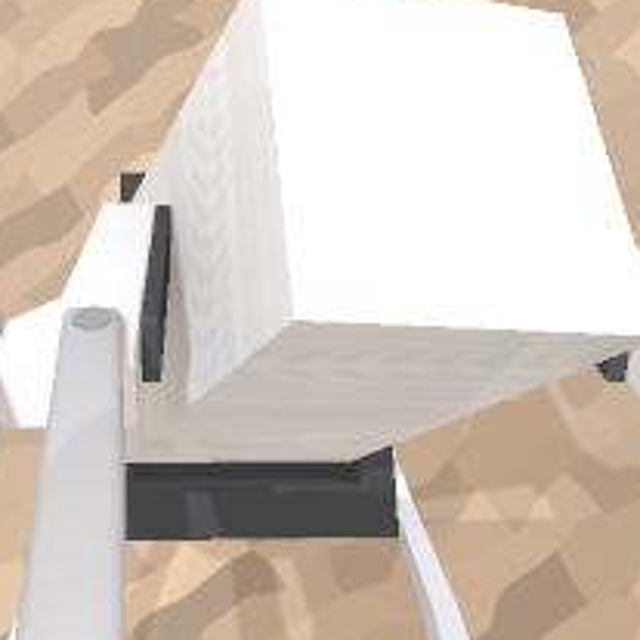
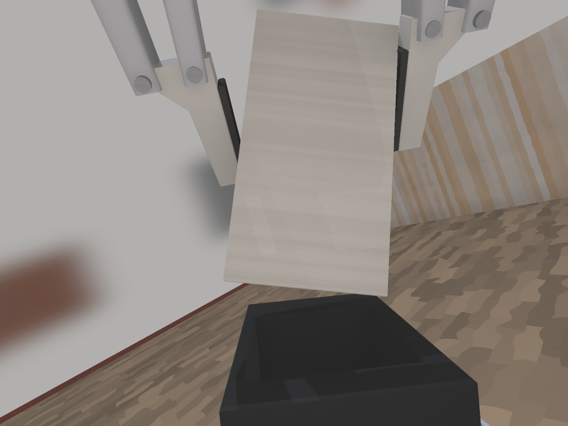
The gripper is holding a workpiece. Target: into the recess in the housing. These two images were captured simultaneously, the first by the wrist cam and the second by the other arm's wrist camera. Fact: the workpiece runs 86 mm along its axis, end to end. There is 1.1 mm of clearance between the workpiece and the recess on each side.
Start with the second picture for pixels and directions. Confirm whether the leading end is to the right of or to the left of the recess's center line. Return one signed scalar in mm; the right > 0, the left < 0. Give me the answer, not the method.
-6.1

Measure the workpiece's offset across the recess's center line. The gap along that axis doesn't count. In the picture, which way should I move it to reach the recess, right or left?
right

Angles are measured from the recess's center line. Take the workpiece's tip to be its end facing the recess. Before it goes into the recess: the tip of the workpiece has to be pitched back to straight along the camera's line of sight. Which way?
Away from the lens

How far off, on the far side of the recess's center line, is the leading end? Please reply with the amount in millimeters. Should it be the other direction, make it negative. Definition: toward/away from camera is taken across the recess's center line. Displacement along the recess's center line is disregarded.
2.9

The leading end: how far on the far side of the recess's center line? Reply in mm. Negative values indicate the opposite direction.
2.9

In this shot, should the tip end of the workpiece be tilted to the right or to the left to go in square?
It should be tilted to the right.

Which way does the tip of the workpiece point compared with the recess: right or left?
Left
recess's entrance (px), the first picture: (246, 364)
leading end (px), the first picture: (230, 340)
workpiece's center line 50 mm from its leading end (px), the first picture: (331, 249)
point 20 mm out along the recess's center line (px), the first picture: (261, 356)
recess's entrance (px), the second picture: (320, 334)
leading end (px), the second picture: (298, 283)
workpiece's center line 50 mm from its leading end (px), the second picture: (310, 148)
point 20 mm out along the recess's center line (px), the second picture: (315, 276)
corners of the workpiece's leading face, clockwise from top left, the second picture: (222, 281), (239, 274), (347, 285), (387, 297)
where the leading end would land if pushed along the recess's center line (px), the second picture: (303, 332)
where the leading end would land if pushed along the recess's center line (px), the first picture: (220, 348)

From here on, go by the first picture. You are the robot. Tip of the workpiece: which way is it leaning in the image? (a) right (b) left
b

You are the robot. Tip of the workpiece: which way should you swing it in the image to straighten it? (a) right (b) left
a
